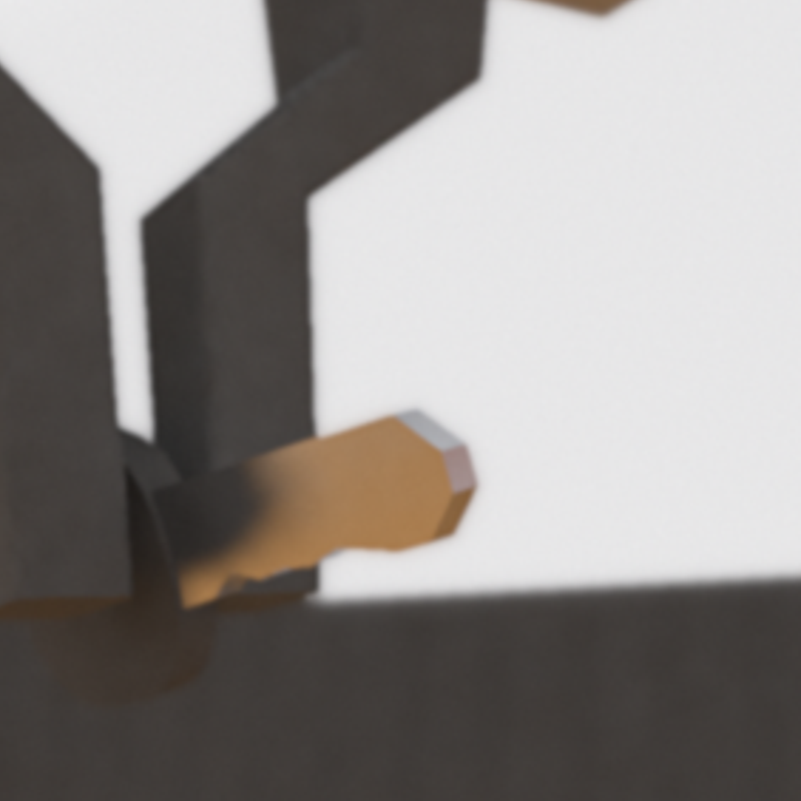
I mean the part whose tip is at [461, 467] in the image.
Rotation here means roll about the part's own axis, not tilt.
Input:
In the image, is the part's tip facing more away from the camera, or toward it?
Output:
toward
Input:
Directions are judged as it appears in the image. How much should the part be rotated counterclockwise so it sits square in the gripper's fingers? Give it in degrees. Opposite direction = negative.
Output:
-15
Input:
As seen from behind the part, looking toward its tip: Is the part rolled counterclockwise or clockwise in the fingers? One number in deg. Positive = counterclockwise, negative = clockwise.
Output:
-15
